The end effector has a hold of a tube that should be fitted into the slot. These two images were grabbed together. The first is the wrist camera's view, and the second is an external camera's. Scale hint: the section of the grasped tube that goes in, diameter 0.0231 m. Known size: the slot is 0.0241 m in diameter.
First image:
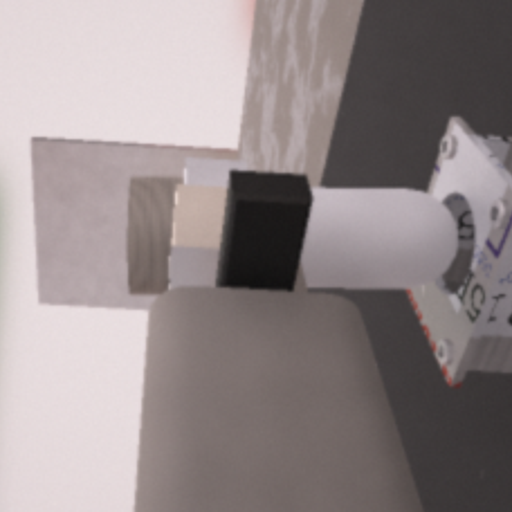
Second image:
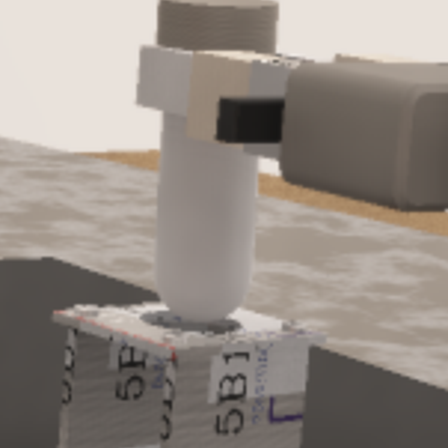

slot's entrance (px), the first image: [450, 243]
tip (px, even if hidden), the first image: [453, 239]
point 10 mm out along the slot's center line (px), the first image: [408, 241]
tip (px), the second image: [200, 320]
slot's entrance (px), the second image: [191, 321]
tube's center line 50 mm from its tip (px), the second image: [212, 106]
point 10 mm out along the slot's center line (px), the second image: [195, 278]
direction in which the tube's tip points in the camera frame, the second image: [-0.06, 0.99, 0.11]
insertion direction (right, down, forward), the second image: [-0.09, 0.99, 0.07]
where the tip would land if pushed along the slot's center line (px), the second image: [200, 322]
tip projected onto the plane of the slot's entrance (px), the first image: [454, 239]
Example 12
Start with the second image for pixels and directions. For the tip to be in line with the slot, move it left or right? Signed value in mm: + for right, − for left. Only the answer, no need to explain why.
-2
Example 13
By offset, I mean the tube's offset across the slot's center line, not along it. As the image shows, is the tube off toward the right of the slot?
Yes
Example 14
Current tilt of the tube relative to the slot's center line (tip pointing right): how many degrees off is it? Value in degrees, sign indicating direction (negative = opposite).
1.8
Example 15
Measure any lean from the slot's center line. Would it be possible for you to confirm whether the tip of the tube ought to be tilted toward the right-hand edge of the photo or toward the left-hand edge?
It ought to be tilted toward the left-hand edge.
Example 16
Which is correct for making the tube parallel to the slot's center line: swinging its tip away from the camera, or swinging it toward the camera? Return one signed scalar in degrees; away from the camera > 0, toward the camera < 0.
-2.3
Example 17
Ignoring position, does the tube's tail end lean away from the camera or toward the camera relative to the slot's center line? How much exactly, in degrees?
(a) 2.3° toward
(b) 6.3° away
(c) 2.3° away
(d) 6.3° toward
a
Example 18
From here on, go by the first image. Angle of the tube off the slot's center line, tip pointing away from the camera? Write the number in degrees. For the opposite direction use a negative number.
-1.2
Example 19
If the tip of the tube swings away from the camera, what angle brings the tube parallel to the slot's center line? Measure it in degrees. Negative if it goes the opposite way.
1.2
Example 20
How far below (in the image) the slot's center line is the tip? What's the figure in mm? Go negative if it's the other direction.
-1
